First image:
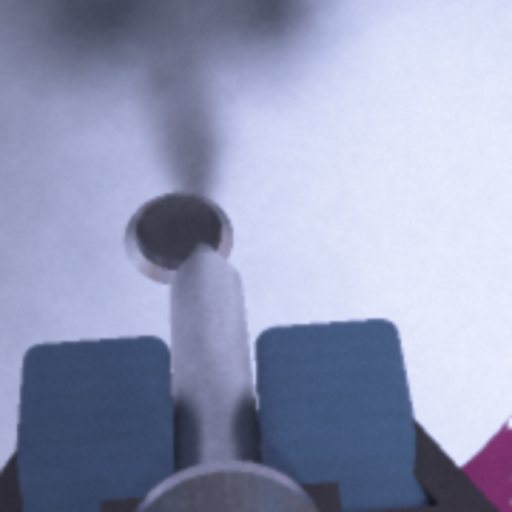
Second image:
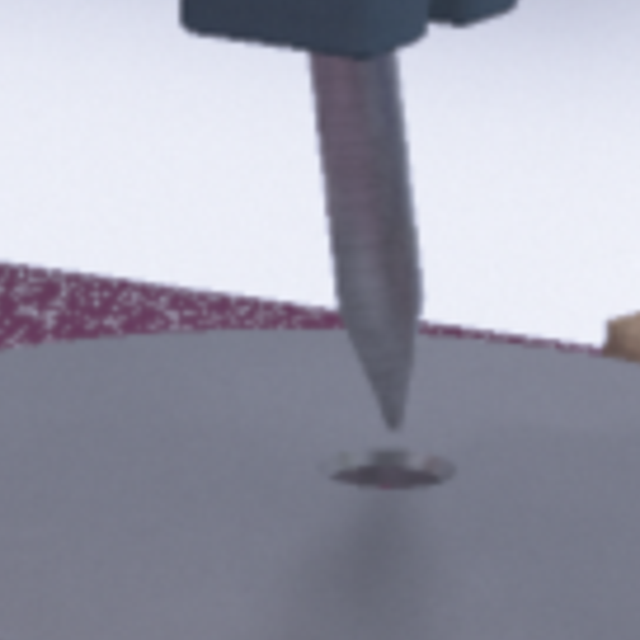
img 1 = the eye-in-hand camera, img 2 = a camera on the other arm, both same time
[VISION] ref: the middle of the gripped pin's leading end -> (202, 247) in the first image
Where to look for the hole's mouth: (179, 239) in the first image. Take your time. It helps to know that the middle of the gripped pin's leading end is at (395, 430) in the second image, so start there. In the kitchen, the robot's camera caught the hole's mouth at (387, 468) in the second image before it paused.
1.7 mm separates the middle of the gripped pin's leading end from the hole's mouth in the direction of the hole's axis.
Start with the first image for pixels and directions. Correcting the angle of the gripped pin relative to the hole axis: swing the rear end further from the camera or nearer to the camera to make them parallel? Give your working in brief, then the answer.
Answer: If it were straight, the gripped pin would be seen about 33° from end-on
It's seen about 22° from end-on
Its rear end leans 33 - 22 = 11° nearer to the camera, so its tip points further from the camera
=> Further
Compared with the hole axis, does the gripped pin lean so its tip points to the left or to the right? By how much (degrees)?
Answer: 0 deg
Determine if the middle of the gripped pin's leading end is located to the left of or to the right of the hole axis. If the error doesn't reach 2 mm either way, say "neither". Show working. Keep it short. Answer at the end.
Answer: Tip at (202, 247), hole at (179, 239)
Gap along the axis ≈ 1.7 mm
Pushed straight in, it lands at (202, 233)
Its miss has a component of 23.3 px to the right
Scale that way ≈ 15.13 px/mm
Offset = 23.3 / 15.13 = 1.5 mm
=> neither
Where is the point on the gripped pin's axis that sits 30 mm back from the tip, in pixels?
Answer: (218, 470)
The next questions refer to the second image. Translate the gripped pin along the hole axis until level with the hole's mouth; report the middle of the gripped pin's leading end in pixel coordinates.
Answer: (393, 460)
